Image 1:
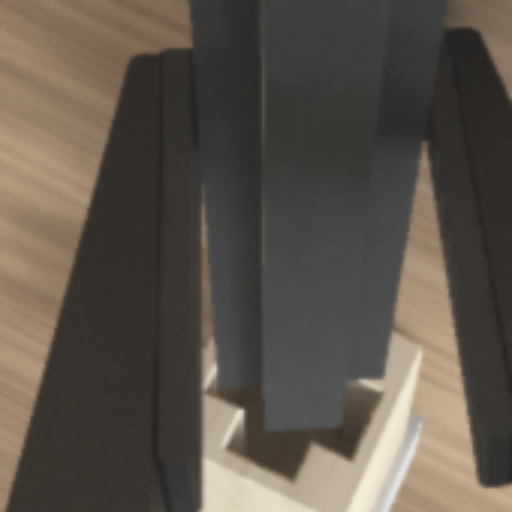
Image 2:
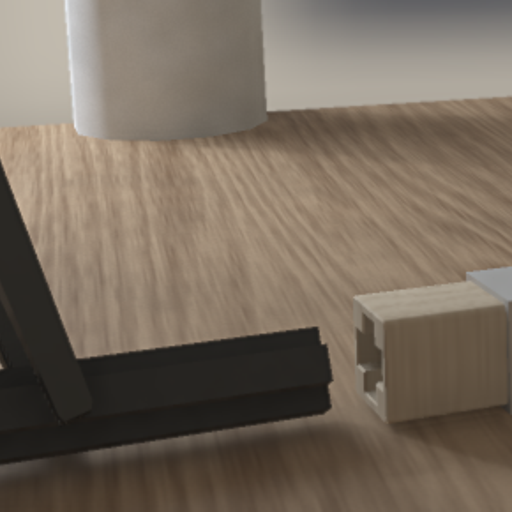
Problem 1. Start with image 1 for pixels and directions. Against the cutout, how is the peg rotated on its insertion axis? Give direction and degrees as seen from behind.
Anticlockwise 29°
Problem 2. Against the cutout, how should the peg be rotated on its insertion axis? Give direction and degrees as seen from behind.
Clockwise 29°
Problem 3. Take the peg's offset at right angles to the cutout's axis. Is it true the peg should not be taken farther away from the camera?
Yes
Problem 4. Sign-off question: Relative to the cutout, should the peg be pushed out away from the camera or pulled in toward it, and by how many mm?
In toward the camera, 0.9 mm
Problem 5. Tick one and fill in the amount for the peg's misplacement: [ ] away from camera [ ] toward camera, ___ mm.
Away from camera, 0.9 mm
